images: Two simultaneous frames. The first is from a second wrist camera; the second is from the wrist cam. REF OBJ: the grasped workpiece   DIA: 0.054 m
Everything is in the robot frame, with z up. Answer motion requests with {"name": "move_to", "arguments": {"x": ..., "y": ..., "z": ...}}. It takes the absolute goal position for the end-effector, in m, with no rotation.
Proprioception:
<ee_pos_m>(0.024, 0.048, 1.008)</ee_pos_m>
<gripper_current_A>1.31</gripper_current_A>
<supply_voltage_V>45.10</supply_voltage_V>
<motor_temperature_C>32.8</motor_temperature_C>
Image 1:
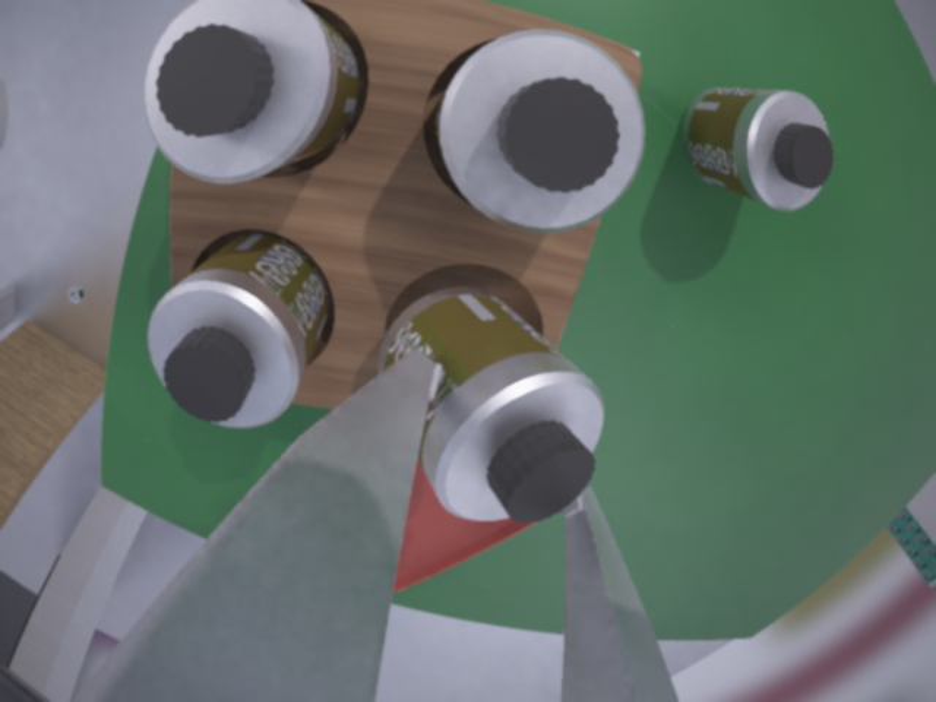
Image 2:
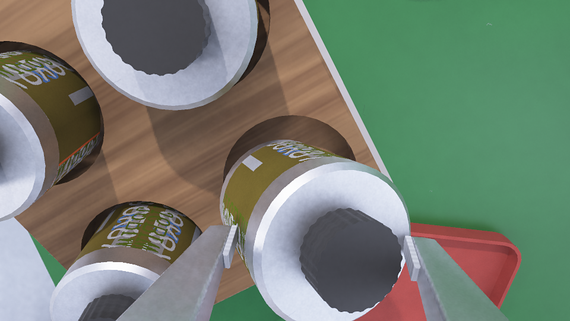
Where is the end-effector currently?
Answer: (0.024, 0.048, 1.008)

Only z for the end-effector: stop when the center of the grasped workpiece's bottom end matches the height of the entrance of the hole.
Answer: {"name": "move_to", "arguments": {"x": 0.024, "y": 0.048, "z": 0.997}}

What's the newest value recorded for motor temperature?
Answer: 32.8 C
